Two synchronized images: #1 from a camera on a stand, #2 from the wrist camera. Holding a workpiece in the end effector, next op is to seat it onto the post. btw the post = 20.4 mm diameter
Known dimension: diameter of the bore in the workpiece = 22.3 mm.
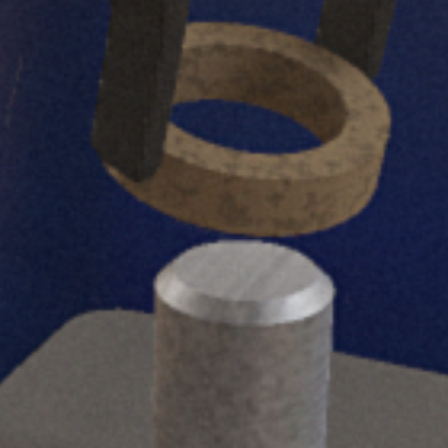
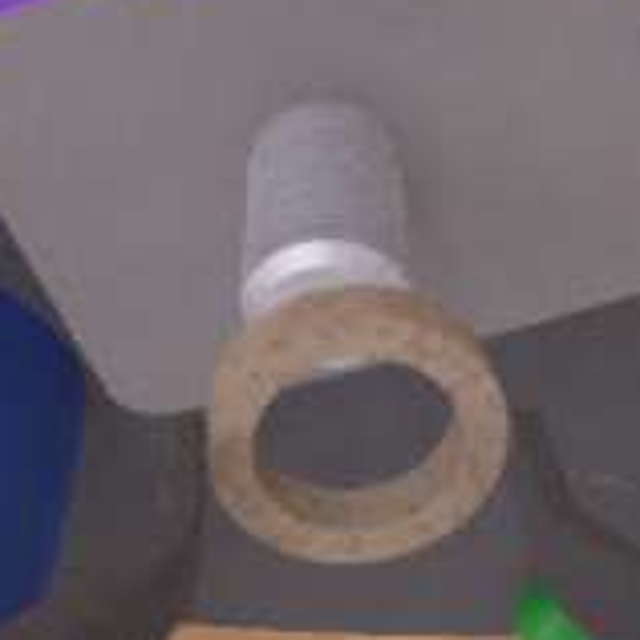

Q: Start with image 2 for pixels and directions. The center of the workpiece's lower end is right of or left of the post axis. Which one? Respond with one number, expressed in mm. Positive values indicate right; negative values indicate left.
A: 3

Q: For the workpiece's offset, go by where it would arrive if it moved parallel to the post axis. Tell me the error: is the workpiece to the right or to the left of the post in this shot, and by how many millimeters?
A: To the right, 3 millimeters

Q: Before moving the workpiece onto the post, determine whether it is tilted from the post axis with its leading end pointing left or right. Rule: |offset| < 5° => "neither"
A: neither

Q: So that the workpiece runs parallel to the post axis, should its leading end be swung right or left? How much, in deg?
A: Right, 3.8°

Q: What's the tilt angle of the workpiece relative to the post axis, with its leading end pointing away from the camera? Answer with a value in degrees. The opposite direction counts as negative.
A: 12.9

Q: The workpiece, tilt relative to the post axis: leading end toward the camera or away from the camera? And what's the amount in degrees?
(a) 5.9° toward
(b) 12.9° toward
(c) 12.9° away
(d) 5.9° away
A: c
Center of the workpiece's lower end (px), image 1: (235,153)
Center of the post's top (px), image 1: (245,270)
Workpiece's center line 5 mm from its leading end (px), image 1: (243,116)
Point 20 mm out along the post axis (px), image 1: (252,105)
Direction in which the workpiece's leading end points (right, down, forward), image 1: [-0.15, 0.82, 0.55]
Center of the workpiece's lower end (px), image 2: (352,409)
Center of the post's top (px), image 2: (326,318)
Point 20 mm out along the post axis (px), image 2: (328,444)
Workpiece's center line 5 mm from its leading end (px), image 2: (356,435)
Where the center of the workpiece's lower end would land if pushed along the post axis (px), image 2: (349,317)
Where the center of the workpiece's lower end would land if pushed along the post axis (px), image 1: (230,277)

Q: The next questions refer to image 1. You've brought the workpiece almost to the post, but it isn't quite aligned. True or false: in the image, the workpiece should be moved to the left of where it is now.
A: False

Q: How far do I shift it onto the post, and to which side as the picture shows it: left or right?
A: 2 mm to the right
